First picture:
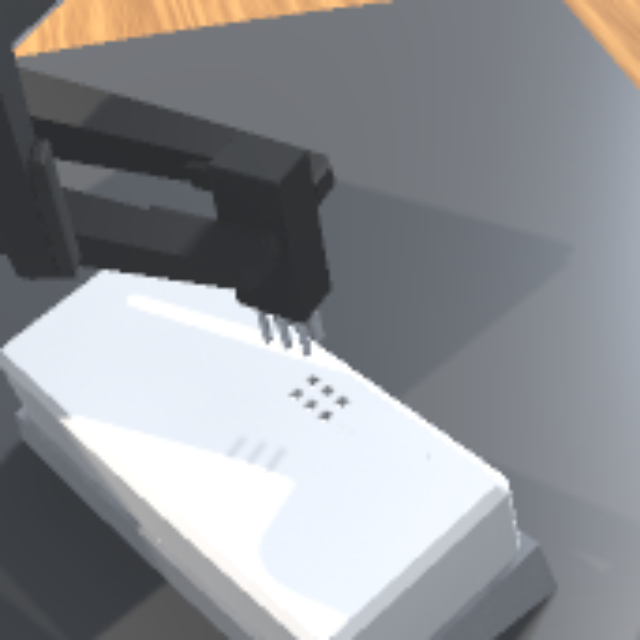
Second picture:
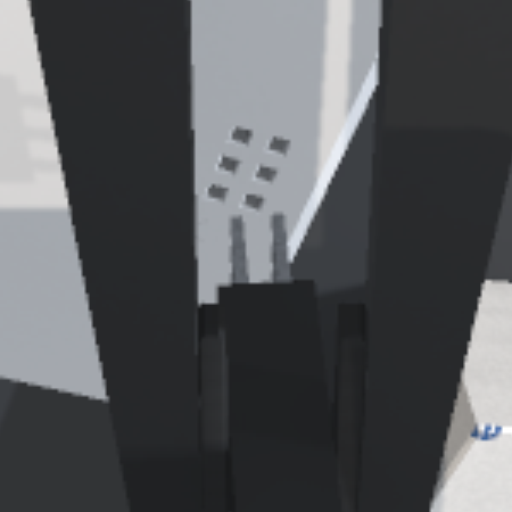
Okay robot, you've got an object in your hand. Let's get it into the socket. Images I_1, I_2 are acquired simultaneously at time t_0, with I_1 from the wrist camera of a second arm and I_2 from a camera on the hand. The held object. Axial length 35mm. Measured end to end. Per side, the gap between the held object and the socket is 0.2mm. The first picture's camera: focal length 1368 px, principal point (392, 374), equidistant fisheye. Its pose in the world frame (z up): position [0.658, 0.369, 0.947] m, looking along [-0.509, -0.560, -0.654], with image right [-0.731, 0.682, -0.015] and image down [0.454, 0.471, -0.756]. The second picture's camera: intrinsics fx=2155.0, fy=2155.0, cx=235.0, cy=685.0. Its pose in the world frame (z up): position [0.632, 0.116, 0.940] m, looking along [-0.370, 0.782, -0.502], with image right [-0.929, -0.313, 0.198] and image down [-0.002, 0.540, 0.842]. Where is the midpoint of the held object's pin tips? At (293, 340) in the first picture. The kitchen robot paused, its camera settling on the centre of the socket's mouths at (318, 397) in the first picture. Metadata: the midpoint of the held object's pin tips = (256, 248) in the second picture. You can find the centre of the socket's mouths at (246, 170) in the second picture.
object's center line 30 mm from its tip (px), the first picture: (262, 187)
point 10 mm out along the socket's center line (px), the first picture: (304, 356)
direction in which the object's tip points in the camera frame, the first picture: [0.09, 0.68, 0.73]
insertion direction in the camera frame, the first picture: [0.17, 0.64, 0.75]
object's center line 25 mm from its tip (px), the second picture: (280, 480)
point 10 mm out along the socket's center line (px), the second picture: (246, 249)
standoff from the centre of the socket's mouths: 12.0 mm
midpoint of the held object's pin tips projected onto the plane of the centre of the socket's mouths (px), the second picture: (256, 152)
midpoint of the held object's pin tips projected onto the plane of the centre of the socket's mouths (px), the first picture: (310, 390)
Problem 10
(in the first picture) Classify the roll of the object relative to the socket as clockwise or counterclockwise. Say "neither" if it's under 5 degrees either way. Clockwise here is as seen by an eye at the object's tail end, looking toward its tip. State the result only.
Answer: counterclockwise
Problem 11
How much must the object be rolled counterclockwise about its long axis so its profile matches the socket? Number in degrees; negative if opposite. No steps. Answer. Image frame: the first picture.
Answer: -19
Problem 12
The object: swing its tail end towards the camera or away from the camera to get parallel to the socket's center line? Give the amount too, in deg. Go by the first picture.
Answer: towards, 1 degree
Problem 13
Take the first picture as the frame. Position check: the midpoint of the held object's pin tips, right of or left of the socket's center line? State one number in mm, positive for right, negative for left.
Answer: -0.8
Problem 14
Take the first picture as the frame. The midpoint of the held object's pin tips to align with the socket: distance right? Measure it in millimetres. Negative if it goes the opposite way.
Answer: 0.8
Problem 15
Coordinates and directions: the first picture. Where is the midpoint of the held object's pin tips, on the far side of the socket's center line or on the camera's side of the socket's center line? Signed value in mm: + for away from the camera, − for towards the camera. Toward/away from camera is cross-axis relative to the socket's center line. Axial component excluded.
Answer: 2.1
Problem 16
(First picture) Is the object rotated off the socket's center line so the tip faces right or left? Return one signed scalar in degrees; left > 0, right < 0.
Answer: 5
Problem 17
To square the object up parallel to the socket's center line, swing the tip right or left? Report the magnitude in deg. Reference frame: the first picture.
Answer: right, 5 degrees
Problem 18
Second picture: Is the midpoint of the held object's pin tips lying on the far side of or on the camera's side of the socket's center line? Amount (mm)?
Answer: camera's side, 2.0 mm
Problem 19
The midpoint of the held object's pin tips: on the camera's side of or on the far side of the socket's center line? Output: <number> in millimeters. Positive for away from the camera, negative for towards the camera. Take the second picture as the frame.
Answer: -2.0
